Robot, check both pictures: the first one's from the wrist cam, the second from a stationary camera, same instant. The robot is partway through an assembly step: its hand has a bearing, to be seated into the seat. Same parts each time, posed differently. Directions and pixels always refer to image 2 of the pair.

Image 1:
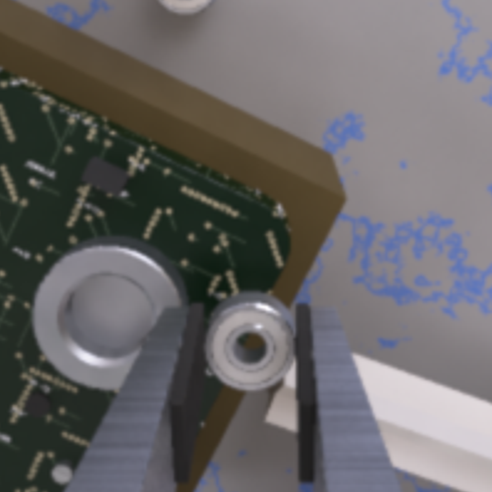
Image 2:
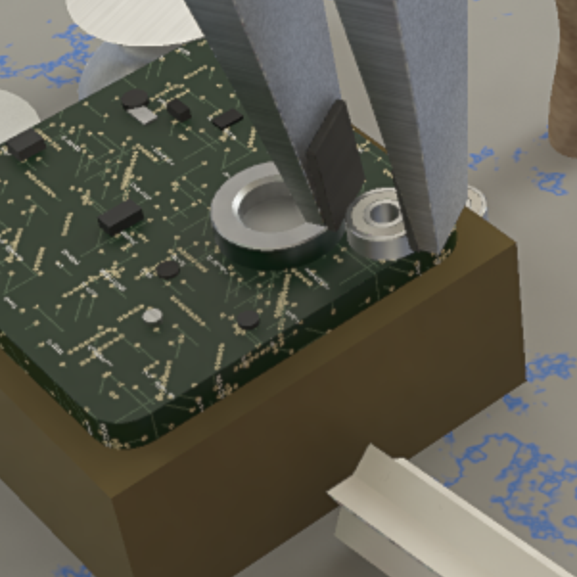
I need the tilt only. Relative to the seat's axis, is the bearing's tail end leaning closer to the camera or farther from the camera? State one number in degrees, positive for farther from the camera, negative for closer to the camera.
0.0
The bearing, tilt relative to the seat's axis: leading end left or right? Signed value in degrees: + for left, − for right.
0.0
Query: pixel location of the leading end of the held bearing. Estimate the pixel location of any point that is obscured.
x=387, y=233
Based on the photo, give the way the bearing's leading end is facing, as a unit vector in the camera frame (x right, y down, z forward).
[0.09, 0.69, 0.72]

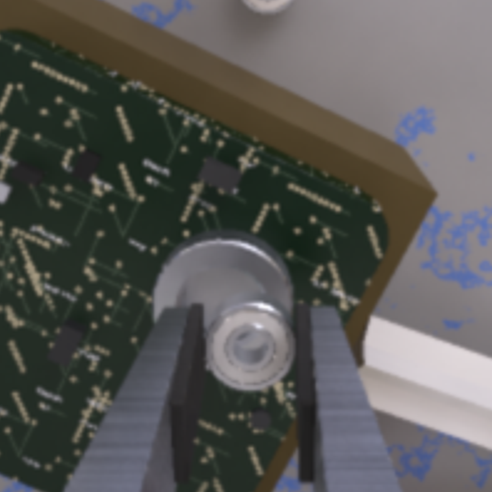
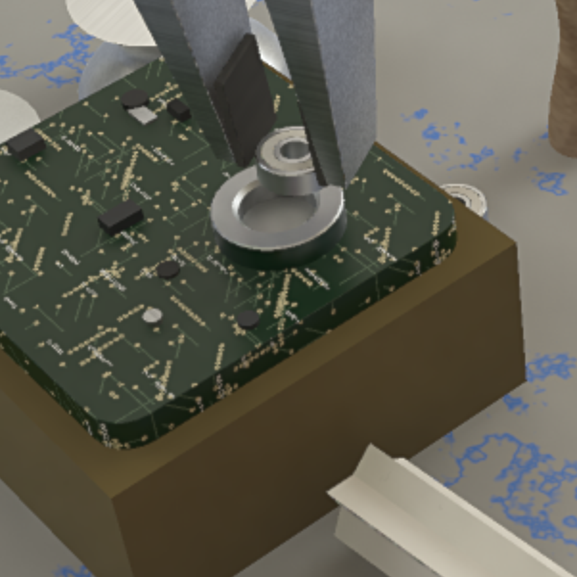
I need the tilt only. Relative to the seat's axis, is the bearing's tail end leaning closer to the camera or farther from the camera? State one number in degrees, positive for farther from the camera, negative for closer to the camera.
+1.3
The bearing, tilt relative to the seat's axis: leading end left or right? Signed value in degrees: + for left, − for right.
+3.4
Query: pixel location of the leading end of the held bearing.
x=296, y=170
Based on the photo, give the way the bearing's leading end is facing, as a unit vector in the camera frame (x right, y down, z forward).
[0.04, 0.71, 0.70]

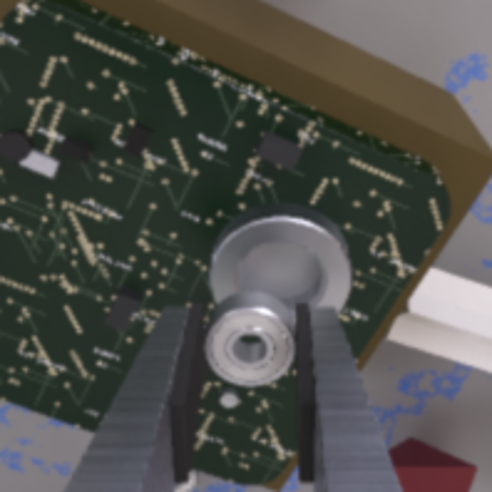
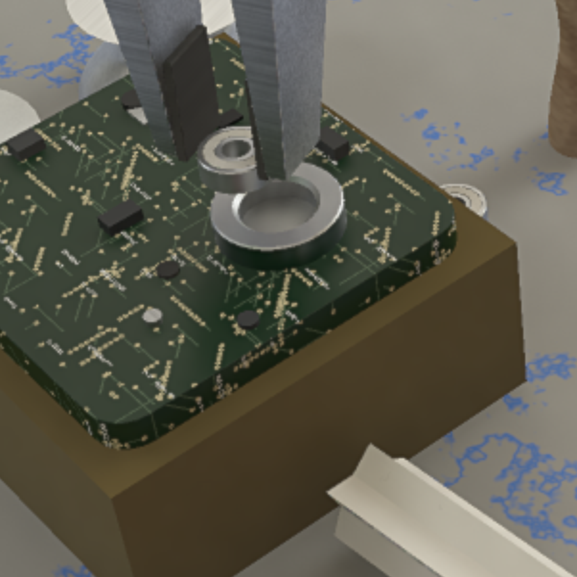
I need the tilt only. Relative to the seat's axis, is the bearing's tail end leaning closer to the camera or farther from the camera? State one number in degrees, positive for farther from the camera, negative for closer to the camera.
+2.8
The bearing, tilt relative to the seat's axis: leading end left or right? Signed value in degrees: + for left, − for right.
+1.9
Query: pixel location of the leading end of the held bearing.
x=239, y=169
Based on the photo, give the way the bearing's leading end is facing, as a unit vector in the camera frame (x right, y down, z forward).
[0.07, 0.73, 0.68]

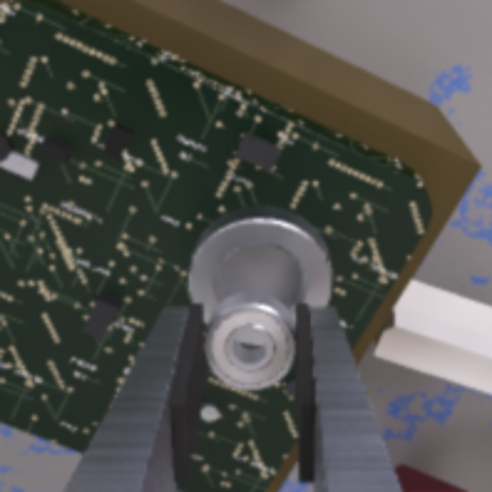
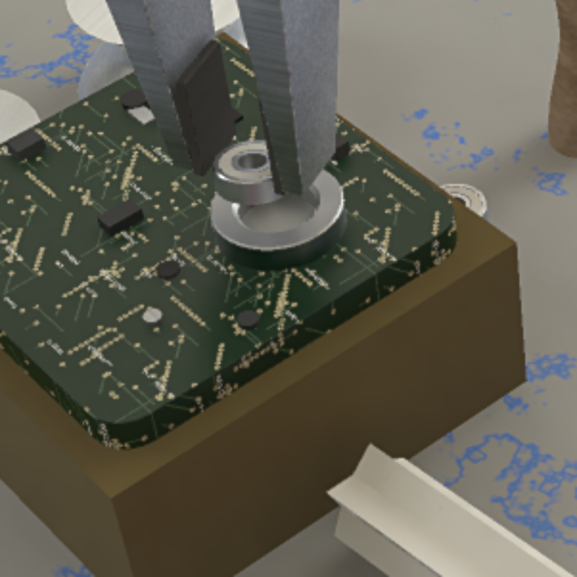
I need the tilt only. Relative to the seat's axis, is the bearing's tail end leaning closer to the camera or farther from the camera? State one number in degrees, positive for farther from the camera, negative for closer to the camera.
+7.1
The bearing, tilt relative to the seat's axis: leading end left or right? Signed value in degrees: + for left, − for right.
+4.1
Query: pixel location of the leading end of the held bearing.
x=254, y=183
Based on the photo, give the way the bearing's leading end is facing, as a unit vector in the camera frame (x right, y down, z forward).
[0.04, 0.78, 0.62]
